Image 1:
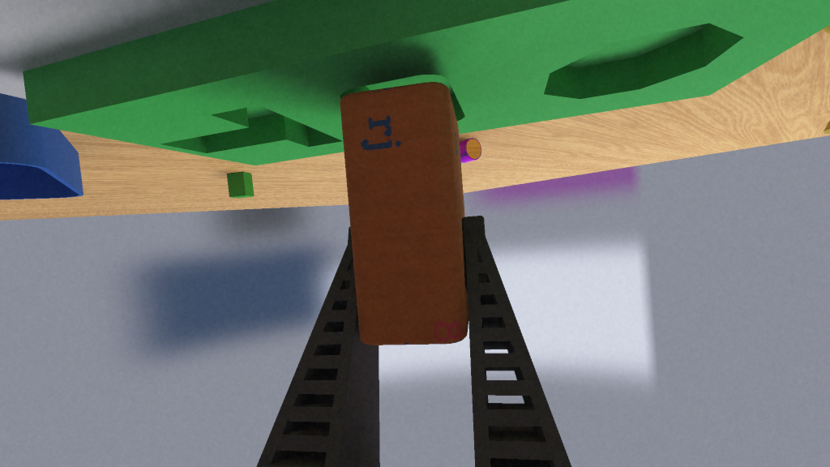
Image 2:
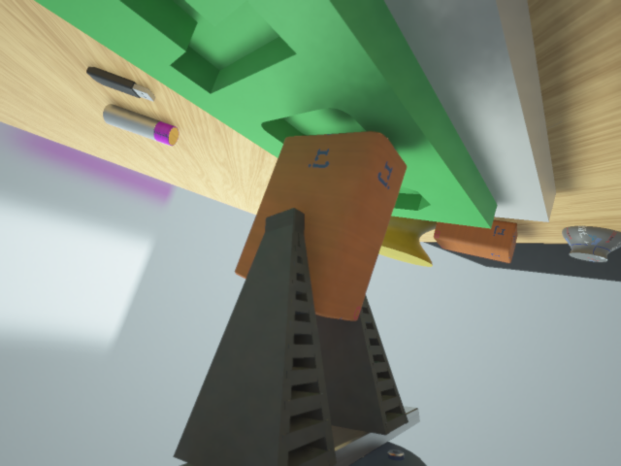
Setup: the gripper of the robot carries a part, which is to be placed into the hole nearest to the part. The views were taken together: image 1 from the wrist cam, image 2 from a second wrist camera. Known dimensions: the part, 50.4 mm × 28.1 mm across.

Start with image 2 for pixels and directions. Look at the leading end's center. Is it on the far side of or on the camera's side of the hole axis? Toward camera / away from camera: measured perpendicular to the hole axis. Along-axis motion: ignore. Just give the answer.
Camera's side
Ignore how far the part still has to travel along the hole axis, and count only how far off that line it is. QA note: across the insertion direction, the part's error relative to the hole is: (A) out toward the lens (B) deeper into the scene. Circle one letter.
A
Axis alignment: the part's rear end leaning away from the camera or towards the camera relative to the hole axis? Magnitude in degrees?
0.7 deg towards
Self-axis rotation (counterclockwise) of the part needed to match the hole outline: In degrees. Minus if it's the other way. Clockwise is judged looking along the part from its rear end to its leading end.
4.4
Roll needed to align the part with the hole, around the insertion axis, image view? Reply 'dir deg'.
ccw 4.4
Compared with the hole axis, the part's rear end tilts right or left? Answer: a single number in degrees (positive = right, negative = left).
-0.8
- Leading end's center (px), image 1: [408, 114]
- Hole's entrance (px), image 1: [410, 108]
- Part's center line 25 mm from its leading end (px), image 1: [414, 196]
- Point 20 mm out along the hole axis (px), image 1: [416, 165]
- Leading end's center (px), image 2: [342, 151]
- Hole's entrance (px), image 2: [316, 137]
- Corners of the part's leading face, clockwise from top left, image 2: [283, 136], [381, 130], [409, 168], [318, 165]
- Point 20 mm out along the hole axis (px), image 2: [302, 177]
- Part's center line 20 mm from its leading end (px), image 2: [327, 195]
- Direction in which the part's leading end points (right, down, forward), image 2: [0.34, -0.94, 0.11]
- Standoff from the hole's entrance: 6.7 mm
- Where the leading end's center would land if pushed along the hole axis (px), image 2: [347, 137]
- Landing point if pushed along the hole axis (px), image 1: [406, 92]
